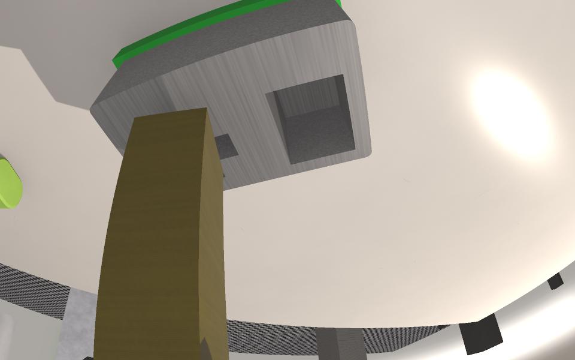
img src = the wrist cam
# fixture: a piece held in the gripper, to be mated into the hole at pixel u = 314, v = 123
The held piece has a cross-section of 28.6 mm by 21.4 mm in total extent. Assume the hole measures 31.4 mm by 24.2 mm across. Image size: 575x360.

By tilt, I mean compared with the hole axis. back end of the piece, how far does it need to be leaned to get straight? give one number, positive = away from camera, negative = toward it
-6.9°
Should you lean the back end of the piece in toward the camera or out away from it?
toward
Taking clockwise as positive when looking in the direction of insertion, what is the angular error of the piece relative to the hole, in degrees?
14.0°
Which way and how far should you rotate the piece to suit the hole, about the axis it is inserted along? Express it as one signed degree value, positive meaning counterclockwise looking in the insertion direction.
+14.0°
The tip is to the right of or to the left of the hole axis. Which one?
Left
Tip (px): [182, 146]
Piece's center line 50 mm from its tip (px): [169, 313]
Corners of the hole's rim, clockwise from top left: [264, 93], [343, 73], [355, 149], [290, 164]
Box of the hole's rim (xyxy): [264, 73, 355, 164]
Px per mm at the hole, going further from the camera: 2.5
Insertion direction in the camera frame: [-0.07, -0.73, 0.68]
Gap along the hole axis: 9 mm
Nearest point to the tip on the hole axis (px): [318, 141]
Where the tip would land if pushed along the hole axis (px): [186, 128]
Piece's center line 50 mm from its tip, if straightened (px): [150, 304]
